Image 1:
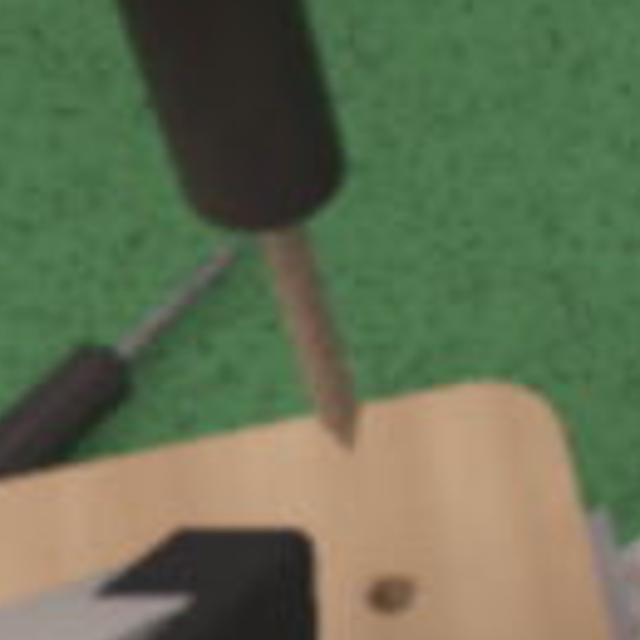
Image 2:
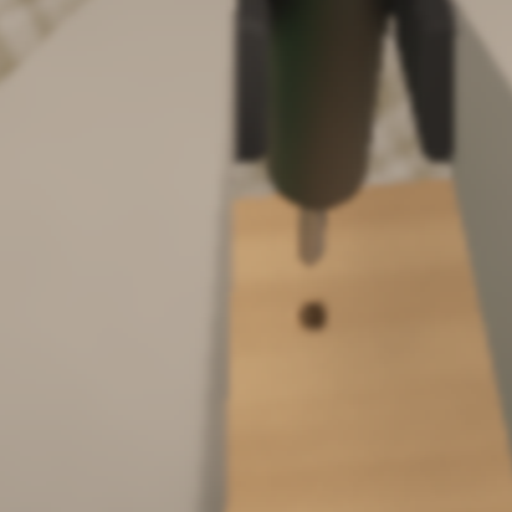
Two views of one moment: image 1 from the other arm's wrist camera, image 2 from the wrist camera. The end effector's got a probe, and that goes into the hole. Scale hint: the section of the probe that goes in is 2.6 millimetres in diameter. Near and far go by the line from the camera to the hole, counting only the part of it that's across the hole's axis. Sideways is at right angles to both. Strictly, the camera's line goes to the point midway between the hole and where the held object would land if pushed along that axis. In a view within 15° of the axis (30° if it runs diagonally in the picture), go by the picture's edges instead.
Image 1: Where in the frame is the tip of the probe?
(350, 450)
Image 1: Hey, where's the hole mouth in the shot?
(391, 589)
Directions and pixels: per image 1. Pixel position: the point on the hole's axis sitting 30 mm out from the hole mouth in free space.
(300, 282)
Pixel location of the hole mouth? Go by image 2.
(312, 314)
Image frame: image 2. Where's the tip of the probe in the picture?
(308, 265)
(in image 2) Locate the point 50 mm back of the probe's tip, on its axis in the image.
(327, 21)
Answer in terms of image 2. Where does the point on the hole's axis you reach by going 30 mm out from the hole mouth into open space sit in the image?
(307, 205)
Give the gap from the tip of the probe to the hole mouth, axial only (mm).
14.6 mm
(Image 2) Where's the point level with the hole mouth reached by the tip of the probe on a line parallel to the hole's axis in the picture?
(311, 314)
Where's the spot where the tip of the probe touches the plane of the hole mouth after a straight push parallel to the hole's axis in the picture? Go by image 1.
(391, 588)
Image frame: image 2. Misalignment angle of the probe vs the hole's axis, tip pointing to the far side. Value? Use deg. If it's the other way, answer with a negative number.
+0.1
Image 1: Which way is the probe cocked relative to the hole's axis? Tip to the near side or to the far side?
Far side
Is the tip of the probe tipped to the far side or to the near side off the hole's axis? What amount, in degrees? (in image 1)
Far side, 2.4 degrees
